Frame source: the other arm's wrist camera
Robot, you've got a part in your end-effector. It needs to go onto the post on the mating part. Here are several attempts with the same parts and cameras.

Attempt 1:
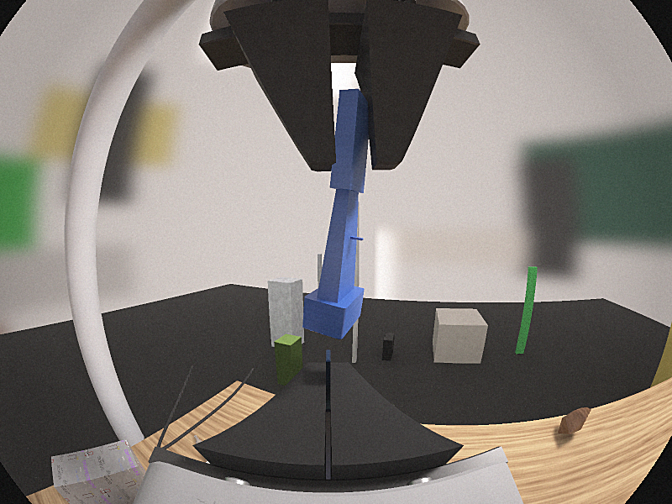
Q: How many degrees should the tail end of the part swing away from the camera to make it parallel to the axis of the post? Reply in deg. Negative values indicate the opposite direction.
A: 5

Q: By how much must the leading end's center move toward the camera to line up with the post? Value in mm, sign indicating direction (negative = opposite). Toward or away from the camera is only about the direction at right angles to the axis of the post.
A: -0.4

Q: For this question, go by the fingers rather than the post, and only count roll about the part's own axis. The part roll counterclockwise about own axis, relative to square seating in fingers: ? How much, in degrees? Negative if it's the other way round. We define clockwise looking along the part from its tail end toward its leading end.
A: -24

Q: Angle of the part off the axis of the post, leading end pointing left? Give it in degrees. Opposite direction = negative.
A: 6

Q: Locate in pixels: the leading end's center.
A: (333, 321)

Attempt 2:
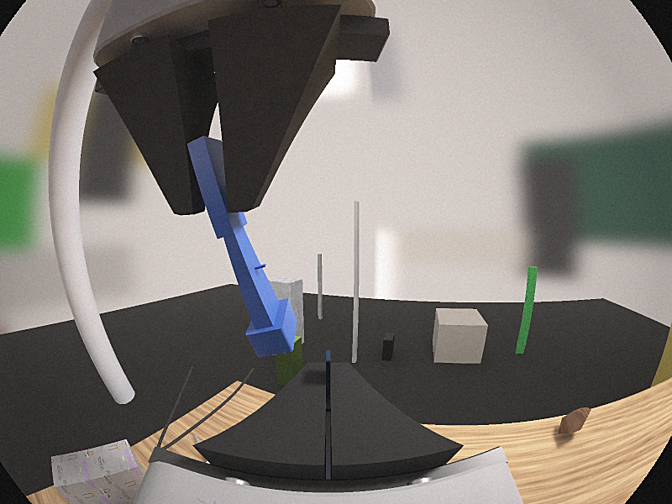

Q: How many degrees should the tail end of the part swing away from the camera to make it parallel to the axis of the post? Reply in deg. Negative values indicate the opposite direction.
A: 10

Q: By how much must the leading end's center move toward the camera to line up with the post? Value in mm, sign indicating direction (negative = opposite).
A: 6.1

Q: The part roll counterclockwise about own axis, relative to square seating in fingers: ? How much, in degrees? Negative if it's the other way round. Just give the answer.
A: 2

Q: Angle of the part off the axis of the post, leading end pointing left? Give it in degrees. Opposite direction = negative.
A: -17

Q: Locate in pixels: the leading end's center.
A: (278, 337)

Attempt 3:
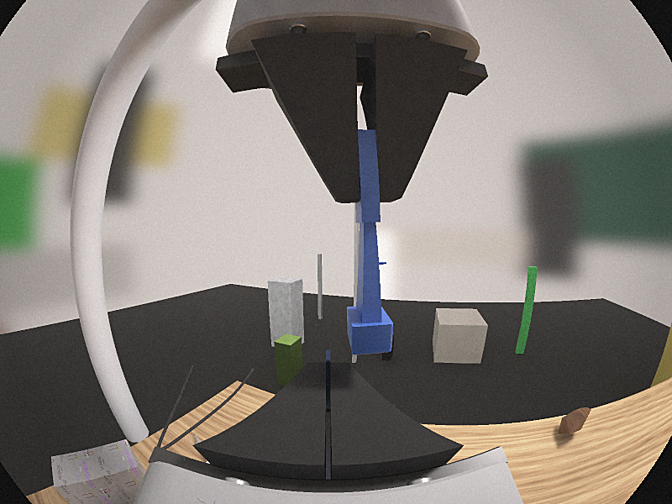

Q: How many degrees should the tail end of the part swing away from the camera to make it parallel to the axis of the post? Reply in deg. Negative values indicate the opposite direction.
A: 0

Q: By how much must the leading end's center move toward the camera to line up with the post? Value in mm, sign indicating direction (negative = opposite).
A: 4.0

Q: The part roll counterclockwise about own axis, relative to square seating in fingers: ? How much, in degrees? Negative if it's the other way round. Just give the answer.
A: 1

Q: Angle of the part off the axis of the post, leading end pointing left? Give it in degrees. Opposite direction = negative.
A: -2

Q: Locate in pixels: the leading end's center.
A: (367, 341)
